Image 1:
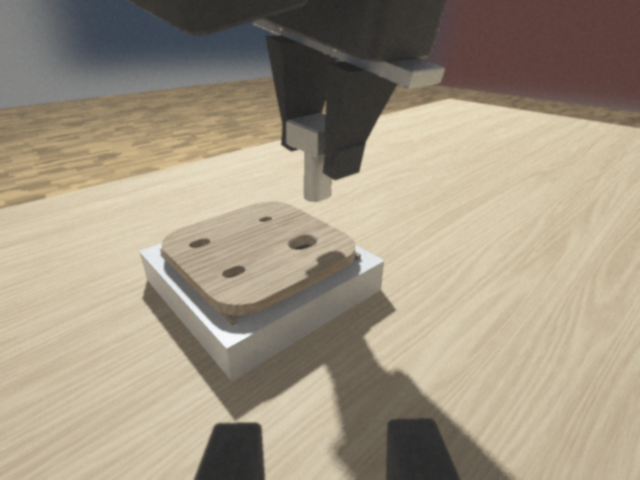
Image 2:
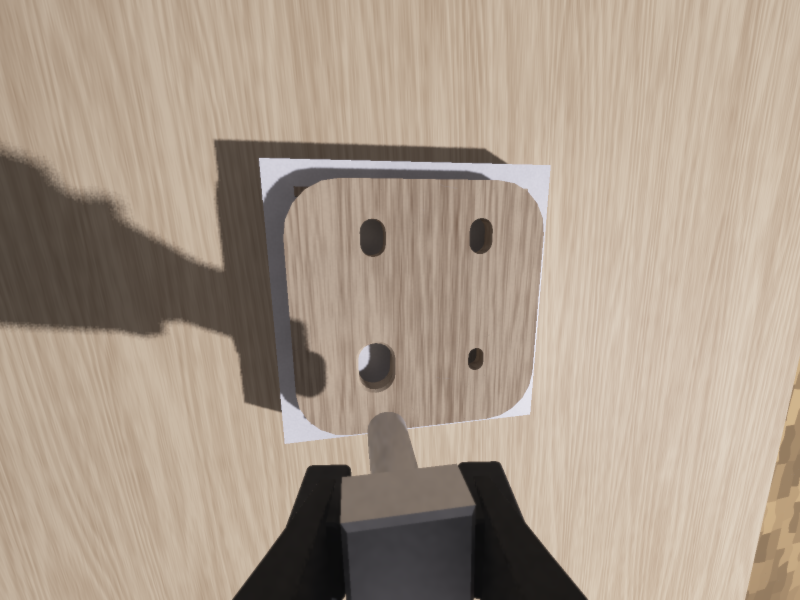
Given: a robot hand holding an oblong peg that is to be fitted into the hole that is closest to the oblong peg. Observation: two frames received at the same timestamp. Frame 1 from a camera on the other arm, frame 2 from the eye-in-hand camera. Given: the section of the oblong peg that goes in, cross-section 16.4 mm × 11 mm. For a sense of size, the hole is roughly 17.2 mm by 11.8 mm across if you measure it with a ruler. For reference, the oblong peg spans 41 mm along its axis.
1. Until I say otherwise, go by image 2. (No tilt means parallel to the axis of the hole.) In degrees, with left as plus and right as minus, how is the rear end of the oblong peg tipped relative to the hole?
+3°
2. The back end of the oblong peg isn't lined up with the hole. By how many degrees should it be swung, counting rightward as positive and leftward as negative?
+3°
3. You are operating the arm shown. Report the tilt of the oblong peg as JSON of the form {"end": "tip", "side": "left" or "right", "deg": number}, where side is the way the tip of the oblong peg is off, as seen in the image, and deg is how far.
{"end": "tip", "side": "right", "deg": 3}
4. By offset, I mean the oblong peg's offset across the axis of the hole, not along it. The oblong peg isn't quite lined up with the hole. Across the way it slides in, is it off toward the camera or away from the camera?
away
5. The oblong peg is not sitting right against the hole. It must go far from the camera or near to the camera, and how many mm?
Near to the camera, by 10.4 mm.
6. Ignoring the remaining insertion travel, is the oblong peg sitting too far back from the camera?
Yes.
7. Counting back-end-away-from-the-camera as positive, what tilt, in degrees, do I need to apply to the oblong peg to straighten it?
2 degrees
